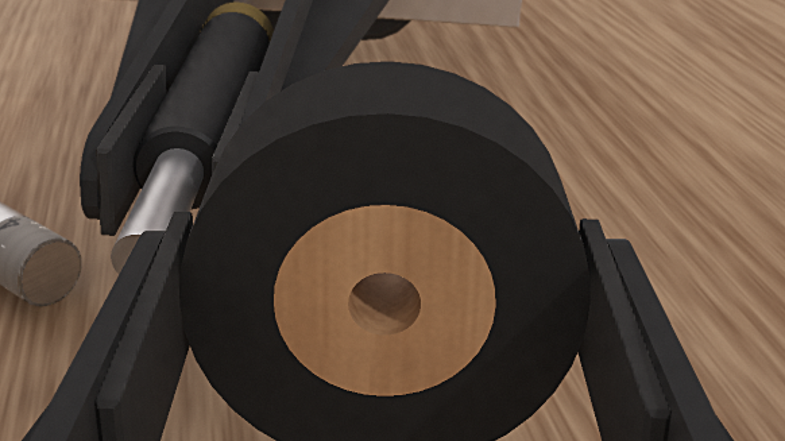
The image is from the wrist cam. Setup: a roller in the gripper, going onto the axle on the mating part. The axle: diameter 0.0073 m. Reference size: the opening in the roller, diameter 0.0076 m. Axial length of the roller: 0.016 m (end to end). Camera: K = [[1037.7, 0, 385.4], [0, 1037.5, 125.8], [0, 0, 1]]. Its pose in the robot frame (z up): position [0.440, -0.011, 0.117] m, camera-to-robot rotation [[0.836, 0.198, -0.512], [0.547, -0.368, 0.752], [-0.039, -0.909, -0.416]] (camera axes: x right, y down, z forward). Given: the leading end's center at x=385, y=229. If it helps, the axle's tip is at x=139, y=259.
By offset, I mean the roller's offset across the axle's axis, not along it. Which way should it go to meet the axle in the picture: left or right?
Left

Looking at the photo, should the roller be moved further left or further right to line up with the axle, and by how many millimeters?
Further left, 28.2 mm

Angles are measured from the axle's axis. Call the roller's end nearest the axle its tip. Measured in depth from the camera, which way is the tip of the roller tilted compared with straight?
Away from the camera

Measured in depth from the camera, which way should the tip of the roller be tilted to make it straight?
Toward the camera

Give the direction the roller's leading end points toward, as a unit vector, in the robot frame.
[-0.54, 0.84, -0.04]

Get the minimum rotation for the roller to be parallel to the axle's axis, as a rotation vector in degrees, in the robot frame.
[2, 1, -1]

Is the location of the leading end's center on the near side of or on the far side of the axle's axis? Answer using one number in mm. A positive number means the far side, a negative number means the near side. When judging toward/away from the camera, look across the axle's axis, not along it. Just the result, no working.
-15.3

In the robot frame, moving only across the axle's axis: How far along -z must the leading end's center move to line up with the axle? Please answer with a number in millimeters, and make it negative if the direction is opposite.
6.3
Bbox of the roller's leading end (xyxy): [206, 60, 565, 378]
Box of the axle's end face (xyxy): [110, 234, 168, 284]
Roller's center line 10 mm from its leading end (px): x=385, y=272
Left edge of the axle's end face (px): x=111, y=252
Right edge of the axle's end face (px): x=168, y=266
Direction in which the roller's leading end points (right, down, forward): [0.01, -0.38, 0.92]
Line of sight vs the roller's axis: 28 degrees
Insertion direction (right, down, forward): [0.02, -0.41, 0.91]
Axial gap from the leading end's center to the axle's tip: 5.0 mm
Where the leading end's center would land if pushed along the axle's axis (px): x=386, y=209
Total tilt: 2 degrees
